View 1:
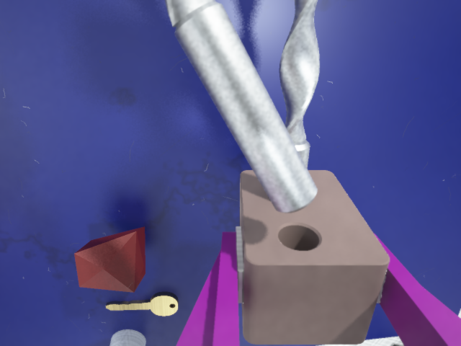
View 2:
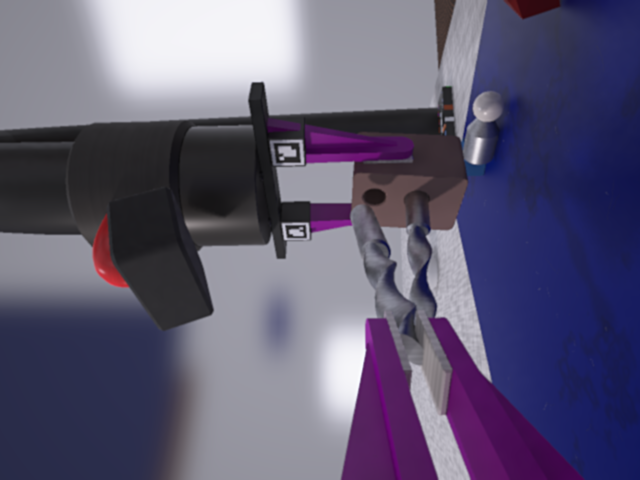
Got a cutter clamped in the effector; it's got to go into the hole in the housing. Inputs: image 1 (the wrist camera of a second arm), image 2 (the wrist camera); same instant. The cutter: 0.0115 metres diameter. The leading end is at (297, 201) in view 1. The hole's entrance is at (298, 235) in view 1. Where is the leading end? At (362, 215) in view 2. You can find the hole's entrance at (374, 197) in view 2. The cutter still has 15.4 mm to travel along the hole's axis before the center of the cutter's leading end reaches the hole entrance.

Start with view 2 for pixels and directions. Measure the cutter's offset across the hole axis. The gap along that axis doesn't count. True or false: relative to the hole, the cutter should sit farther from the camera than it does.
True
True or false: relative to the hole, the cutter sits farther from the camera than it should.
False
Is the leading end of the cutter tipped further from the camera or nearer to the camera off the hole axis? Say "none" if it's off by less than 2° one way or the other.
Further
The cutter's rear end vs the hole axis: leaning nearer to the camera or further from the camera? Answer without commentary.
Nearer
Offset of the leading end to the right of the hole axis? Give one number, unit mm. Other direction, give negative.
-5.8
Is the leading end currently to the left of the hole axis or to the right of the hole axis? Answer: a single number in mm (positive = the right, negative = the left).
-5.8
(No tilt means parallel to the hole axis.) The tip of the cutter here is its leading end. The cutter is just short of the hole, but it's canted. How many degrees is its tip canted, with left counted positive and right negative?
+8°
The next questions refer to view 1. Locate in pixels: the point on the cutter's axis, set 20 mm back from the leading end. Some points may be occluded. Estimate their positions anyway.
(259, 132)
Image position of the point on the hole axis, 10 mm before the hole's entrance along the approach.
(302, 206)
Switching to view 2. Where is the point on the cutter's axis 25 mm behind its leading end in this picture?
(368, 232)
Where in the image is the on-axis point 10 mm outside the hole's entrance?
(374, 211)
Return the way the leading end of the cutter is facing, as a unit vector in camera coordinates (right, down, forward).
[-0.02, -0.36, 0.93]
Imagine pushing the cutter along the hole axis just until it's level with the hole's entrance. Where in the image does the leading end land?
(363, 192)
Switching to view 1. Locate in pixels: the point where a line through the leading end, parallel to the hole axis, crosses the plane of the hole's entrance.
(291, 249)
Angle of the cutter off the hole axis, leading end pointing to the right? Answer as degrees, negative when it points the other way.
+31
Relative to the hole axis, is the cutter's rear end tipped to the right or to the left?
Left
